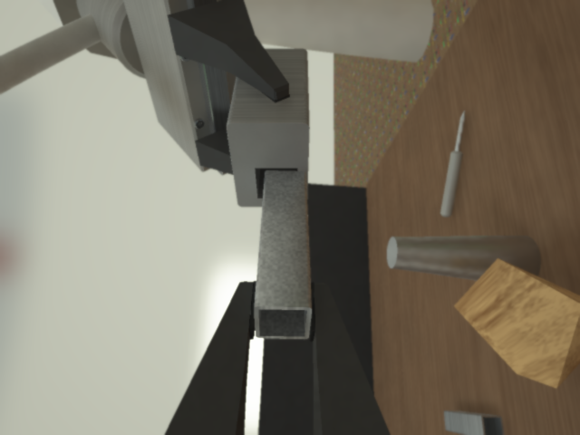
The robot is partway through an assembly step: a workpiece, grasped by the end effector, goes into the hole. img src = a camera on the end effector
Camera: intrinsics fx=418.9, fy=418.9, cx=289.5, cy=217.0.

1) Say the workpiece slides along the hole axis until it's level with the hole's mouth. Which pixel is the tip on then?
[285, 185]

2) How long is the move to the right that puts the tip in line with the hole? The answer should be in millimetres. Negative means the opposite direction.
-3

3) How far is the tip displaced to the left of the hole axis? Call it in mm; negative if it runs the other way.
-3

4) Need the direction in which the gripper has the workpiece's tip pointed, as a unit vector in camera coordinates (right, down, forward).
[0.00, -0.67, 0.74]

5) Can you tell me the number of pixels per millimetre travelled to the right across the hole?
2.7

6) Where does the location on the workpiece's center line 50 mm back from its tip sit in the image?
[283, 295]

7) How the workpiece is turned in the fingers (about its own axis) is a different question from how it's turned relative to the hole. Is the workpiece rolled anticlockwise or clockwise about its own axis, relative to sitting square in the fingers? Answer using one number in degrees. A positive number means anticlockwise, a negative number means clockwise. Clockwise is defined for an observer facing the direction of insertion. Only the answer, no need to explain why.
0

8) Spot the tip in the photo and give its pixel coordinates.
[285, 187]

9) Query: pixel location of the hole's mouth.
[276, 183]

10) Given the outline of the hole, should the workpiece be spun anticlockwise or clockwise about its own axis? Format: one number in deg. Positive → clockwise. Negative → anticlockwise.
-2

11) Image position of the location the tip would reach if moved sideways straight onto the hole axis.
[276, 185]

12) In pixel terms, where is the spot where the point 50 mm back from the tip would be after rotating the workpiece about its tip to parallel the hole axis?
[281, 305]

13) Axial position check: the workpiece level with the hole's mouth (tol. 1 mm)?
yes

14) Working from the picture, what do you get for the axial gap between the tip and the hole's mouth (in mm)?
1 mm

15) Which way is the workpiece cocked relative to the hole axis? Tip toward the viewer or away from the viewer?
away

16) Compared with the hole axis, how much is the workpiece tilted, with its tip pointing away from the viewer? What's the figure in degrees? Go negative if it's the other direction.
6
